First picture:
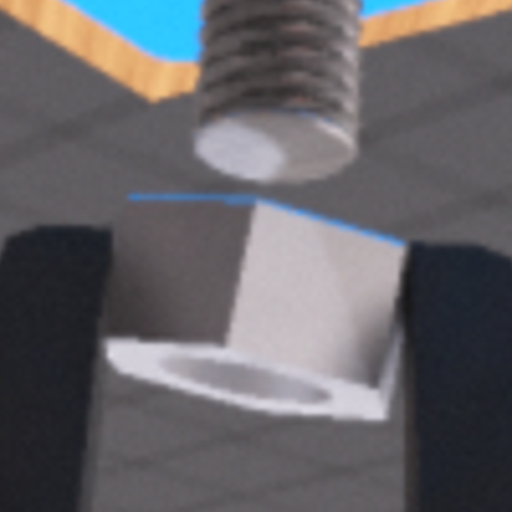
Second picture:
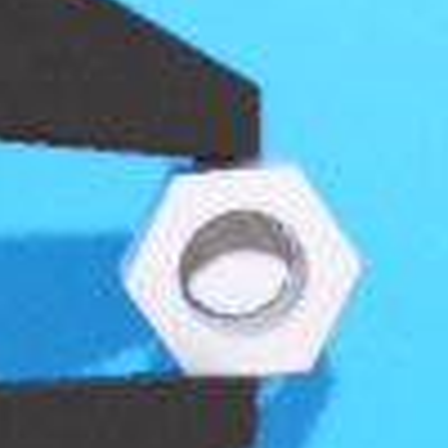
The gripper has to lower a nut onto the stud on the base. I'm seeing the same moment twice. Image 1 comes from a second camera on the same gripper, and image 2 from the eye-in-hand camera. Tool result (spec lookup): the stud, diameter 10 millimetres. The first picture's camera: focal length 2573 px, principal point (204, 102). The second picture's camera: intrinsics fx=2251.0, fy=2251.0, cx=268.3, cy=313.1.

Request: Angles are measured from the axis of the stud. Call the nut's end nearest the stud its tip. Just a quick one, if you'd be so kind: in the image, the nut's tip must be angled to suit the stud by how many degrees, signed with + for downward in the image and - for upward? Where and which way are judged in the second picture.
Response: +9°
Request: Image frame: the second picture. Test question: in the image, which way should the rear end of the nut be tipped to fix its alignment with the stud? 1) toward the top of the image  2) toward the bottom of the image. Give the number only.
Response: 1
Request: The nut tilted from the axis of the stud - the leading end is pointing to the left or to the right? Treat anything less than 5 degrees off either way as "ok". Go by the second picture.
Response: Left
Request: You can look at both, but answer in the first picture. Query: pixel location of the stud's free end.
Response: (274, 151)
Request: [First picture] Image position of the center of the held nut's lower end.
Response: (272, 237)
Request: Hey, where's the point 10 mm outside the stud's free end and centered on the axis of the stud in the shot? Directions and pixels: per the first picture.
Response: (267, 312)
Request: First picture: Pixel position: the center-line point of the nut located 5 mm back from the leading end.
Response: (255, 321)
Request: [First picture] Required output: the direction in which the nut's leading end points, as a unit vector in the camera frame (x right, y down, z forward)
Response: [0.20, -0.94, 0.27]
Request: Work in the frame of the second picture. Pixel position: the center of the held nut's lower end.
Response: (231, 257)
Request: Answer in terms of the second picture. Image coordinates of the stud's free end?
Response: (233, 258)
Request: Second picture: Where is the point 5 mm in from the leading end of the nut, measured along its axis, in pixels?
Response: (238, 266)
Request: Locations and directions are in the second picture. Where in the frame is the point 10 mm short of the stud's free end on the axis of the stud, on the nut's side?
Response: (229, 258)
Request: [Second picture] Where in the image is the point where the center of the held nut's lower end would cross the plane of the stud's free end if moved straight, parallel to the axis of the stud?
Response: (234, 257)
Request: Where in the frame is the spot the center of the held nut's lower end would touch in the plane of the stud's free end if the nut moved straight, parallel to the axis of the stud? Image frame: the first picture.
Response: (276, 152)
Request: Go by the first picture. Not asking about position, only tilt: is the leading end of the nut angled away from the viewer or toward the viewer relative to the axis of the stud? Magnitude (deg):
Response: Toward, 9 degrees
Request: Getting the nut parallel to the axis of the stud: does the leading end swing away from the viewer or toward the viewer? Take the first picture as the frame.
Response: Away
